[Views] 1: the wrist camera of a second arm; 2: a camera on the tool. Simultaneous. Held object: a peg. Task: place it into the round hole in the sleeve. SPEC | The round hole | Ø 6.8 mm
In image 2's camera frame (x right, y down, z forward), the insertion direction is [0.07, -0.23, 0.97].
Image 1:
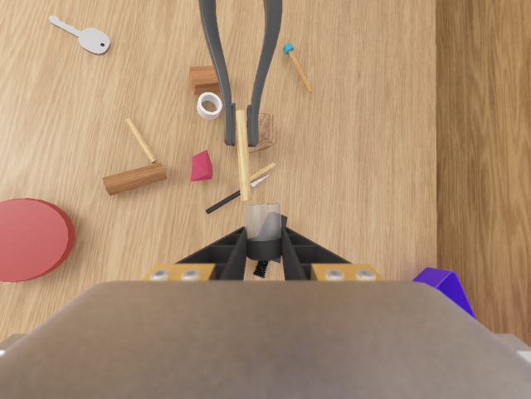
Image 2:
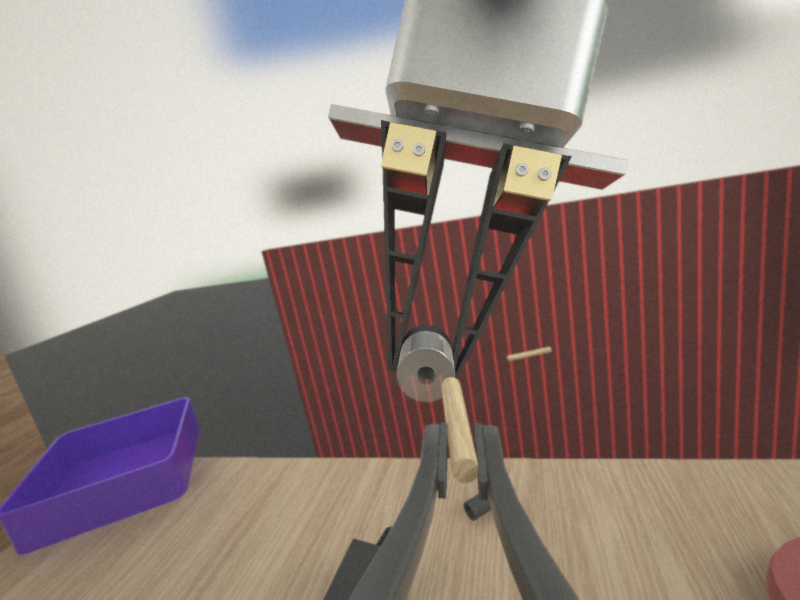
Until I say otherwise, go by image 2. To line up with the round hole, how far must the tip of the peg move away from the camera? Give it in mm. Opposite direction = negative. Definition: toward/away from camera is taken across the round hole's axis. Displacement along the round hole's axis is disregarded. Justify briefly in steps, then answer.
Image 2: tip at [450, 385], round hole at [425, 375]
Image 1: tip at [246, 200], round hole at [262, 204]
Let g be the gap along the axis, d the offset away from image 2's camera, and s the offset to the right in image 2
s ≈ 8.6 mm
In image 2 it looks 3.2 mm out along the axis: 0.39 g + 0.92 d - 0.07 s = 3.2
In image 1 it looks 2.9 mm out along the axis: 1.0 g - 0.02 d = 2.9
Solving: g = 3.0 mm, d = 2.9 mm
Final answer: -2.9

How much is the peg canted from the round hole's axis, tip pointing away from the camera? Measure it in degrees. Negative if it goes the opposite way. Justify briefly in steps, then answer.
If it were straight, the peg would be seen about 25° from end-on
It's seen about 22° from end-on
Its rear end leans 25 - 22 = 3° towards the camera, so its tip points away from the camera
Final answer: 3

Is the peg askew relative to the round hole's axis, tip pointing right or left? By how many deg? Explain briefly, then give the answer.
Tip at [450, 385]
50 mm back along its center line: [464, 468]
If it were straight, that would be at [461, 476]
The difference has a component of 3.7 px right
At about 4.33 px/mm, that's 3.7 / 4.33 = 0.9 mm
Its rear end leans asin(0.9 / 50) = 1° that way, so its tip points left
Final answer: 1° left
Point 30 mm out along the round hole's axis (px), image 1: [259, 152]
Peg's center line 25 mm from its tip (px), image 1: [243, 157]
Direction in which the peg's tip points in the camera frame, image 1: [0.06, 1.00, 0.01]
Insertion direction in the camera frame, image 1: [0.06, 1.00, -0.04]
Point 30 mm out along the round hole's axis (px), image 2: [425, 417]
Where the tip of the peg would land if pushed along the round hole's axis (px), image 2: [450, 382]
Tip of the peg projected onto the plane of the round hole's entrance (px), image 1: [246, 205]
